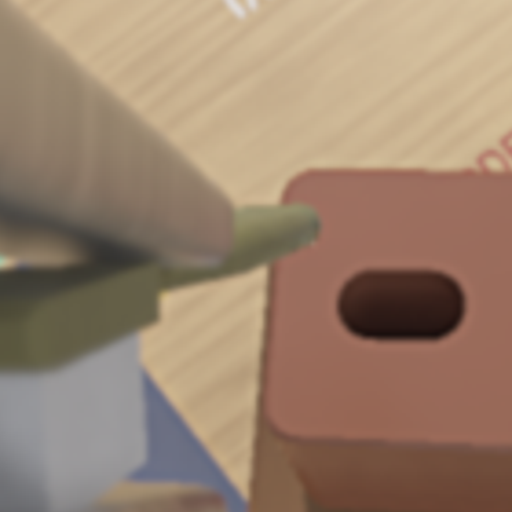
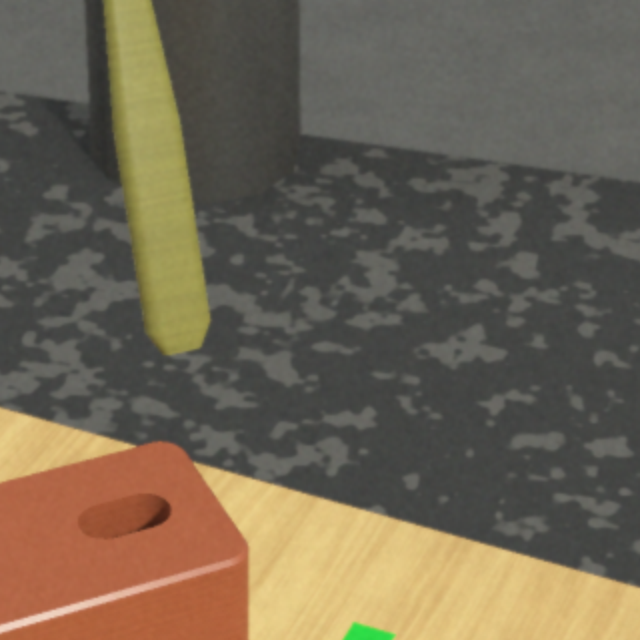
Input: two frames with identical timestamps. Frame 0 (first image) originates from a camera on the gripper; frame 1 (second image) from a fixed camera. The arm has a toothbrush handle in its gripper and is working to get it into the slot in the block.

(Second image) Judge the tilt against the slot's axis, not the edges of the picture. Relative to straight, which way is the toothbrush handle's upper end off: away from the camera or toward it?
Its upper end is off away from the camera.
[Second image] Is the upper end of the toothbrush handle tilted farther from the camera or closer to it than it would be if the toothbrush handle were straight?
farther
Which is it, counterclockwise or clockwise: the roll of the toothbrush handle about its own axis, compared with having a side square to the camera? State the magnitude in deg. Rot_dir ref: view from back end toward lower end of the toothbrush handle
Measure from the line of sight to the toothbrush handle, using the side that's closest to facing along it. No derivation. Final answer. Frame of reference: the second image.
counterclockwise, 21.6°
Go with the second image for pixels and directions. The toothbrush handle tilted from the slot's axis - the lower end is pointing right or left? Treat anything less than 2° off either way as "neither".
right
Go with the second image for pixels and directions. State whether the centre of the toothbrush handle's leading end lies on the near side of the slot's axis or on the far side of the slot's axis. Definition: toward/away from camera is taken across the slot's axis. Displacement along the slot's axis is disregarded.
far side
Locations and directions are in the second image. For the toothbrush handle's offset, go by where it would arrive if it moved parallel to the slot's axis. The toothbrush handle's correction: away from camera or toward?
Toward the camera.
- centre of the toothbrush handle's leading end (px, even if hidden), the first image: [276, 224]
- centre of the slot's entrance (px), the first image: [401, 305]
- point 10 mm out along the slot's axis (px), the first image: [394, 277]
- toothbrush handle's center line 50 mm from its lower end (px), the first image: [161, 264]
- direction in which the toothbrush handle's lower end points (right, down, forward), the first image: [0.19, -0.16, 0.97]
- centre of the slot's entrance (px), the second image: [124, 516]
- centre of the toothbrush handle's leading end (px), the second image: [181, 350]
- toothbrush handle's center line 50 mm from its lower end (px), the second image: [132, 37]
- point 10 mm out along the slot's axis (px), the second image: [123, 467]
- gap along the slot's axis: 29.2 mm
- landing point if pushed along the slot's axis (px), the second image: [184, 495]
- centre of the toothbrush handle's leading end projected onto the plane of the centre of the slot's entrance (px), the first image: [310, 310]
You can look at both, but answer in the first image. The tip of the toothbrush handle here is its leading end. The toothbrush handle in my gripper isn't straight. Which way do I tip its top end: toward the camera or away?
Away from the camera.
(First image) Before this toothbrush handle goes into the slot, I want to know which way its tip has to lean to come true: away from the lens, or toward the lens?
Toward the lens
